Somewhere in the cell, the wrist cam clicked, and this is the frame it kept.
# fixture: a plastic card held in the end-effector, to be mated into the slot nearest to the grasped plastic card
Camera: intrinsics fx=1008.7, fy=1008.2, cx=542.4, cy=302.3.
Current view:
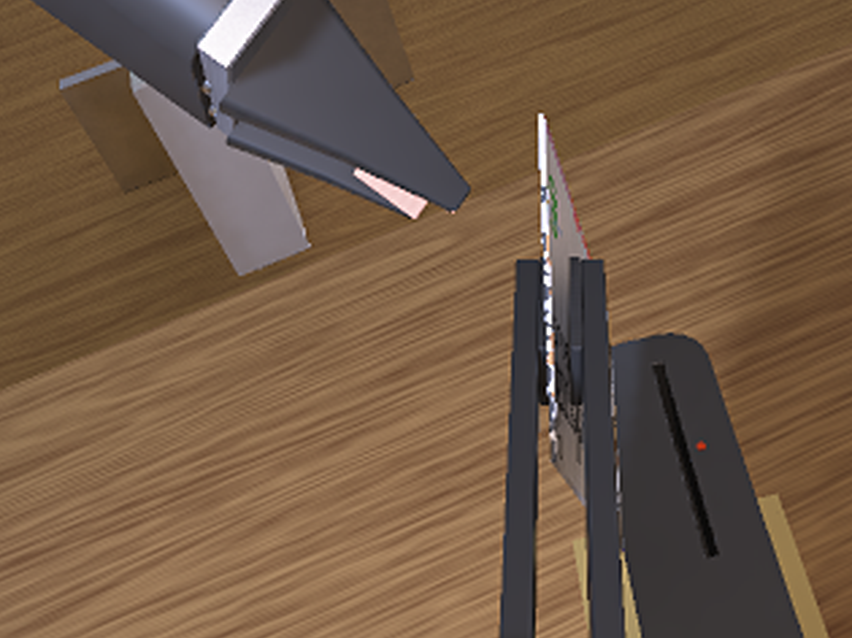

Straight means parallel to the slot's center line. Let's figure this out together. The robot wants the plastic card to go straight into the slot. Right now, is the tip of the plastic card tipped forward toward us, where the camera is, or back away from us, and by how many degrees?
Back away from us, 23 degrees.

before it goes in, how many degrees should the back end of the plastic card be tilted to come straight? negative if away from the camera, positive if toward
-23°

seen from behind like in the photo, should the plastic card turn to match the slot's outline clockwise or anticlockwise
anticlockwise

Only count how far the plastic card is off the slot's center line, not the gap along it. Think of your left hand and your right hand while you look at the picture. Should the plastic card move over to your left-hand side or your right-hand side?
It should move over to the right-hand side.

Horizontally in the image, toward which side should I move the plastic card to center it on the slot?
The right.
